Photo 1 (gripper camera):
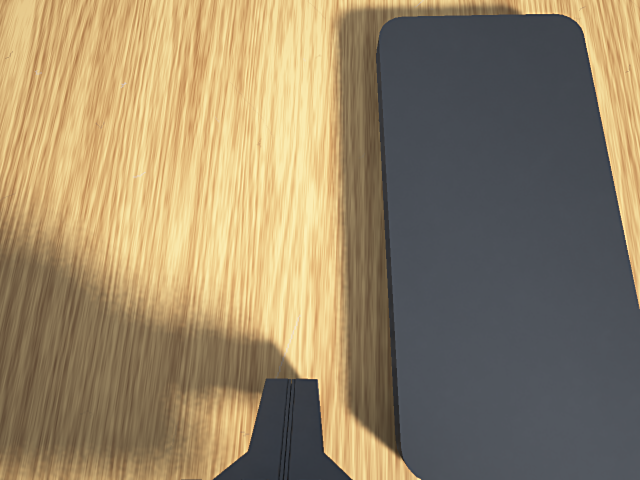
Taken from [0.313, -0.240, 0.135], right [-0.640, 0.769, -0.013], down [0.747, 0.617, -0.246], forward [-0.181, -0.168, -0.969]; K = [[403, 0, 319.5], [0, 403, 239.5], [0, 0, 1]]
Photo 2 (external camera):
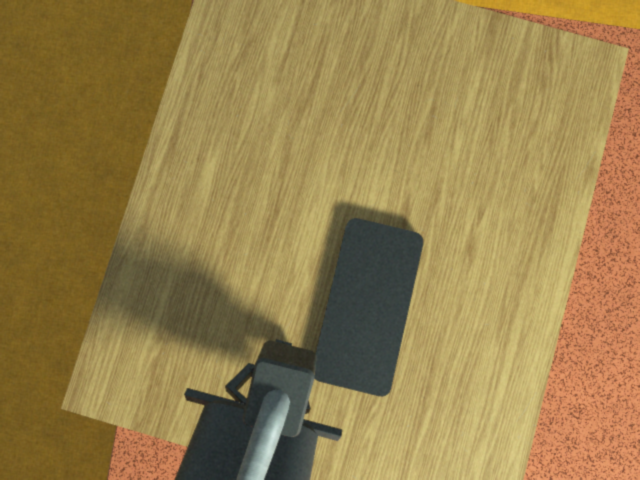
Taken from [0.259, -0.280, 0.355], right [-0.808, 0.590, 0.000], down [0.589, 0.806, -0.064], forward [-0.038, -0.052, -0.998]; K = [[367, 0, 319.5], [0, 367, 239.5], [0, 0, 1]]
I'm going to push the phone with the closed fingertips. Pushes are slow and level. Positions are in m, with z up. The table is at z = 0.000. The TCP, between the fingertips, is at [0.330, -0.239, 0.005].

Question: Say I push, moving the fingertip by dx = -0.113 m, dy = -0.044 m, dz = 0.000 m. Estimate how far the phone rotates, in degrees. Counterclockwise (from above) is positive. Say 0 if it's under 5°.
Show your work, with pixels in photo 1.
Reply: The push goes from [292, 388] to [401, 63].
In photo 1, it goes mostly up.
The center of mass is at [498, 219].
The push's line passes left of the center of mass.
Pushing up, left of the center of mass, turns it clockwise.
Answer: -11
